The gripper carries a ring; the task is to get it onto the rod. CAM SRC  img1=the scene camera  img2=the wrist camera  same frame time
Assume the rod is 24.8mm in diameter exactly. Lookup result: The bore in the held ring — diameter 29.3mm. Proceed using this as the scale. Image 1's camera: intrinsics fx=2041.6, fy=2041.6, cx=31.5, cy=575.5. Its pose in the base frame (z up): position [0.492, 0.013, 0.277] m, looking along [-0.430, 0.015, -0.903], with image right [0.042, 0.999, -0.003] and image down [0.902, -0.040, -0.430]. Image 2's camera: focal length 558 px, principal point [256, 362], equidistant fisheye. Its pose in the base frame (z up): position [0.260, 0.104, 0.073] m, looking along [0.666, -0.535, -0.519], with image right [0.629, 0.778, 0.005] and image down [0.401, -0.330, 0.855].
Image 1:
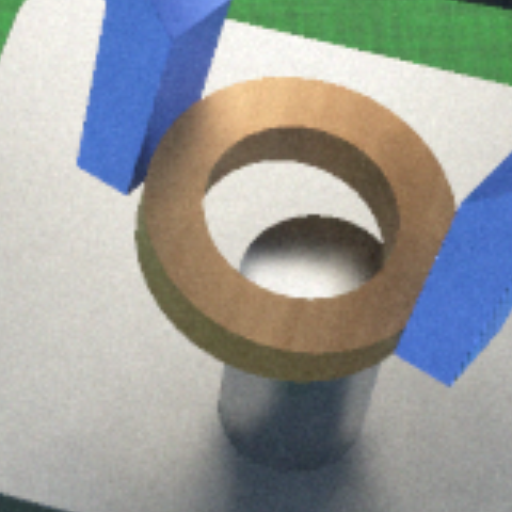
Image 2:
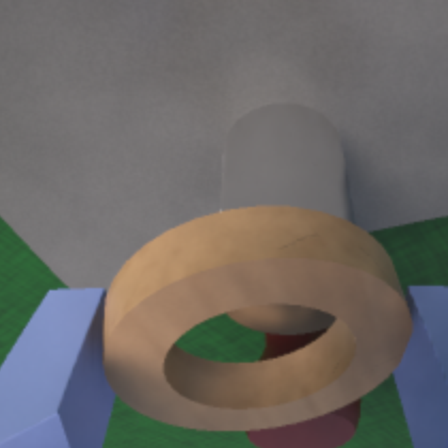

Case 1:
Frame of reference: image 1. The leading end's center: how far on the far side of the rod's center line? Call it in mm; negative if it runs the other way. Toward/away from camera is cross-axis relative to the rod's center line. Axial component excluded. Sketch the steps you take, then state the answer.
Image 1: leading end at [288, 243], rod at [319, 282]
Image 2: leading end at [253, 314], rod at [291, 292]
Let g be the gap along the axis, d the offset away from image 1's camera, and s the offset to the right in image 1
s ≈ -5.7 mm
In image 1 it looks 4.7 mm out along the axis: 0.57 g + 0.82 d + 0.01 s = 4.7
In image 2 it looks 3.1 mm out along the axis: 0.78 g - 0.59 d - 0.2 s = 3.1
Solving: g = 4.5 mm, d = 2.7 mm
Final answer: 2.7
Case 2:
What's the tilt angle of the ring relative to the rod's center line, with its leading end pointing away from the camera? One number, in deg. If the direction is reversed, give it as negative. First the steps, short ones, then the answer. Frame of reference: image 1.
If it were straight, the ring would be seen about 35° from end-on
It's seen about 33° from end-on
Its back end leans 35 - 33 = 2° toward the camera, so its leading end points away from the camera
Final answer: 2
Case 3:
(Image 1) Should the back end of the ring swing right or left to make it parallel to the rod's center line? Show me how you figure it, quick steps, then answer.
Leading end at [288, 243]
10 mm back along its center line: [302, 208]
If it were straight, that would be at [295, 204]
The difference has a component of 7.7 px right
At about 6.85 px/mm, that's 7.7 / 6.85 = 1.1 mm
Its back end leans asin(1.1 / 10) = 6° that way, so its leading end points left
Final answer: Left
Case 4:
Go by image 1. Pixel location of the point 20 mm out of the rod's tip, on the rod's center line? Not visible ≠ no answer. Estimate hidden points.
[336, 204]
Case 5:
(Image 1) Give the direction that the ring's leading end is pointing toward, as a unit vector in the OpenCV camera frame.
[-0.10, 0.37, 0.93]
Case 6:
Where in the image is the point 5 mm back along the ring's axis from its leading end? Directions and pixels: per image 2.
[257, 340]
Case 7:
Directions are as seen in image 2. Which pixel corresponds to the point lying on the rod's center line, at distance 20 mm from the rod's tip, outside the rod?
[296, 400]
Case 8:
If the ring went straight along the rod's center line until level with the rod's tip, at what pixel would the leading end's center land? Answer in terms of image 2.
[253, 292]
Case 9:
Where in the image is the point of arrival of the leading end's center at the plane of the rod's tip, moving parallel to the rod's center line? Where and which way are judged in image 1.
[285, 260]
